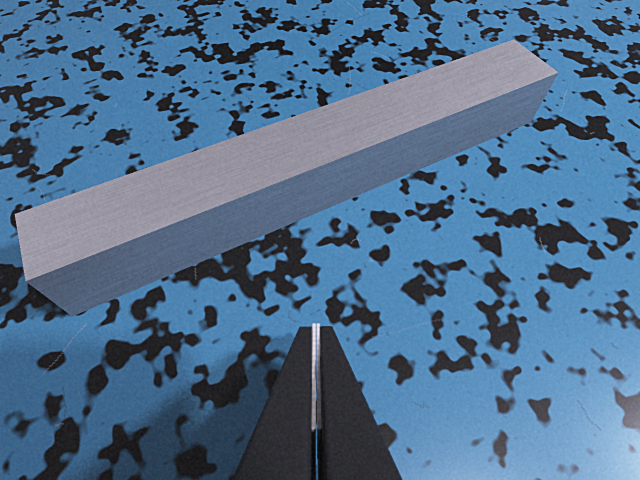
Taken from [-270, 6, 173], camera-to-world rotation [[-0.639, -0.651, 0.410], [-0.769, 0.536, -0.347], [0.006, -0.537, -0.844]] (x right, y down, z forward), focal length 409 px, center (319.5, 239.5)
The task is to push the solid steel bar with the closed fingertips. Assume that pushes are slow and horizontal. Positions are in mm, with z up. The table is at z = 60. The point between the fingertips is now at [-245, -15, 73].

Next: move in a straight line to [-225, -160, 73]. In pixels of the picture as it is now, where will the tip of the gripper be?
[570, 75]

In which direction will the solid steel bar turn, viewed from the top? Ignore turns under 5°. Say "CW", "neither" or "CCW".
neither

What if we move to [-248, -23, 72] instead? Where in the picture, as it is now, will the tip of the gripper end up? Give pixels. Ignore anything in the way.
[348, 337]

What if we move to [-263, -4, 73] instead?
[331, 438]

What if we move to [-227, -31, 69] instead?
[322, 269]
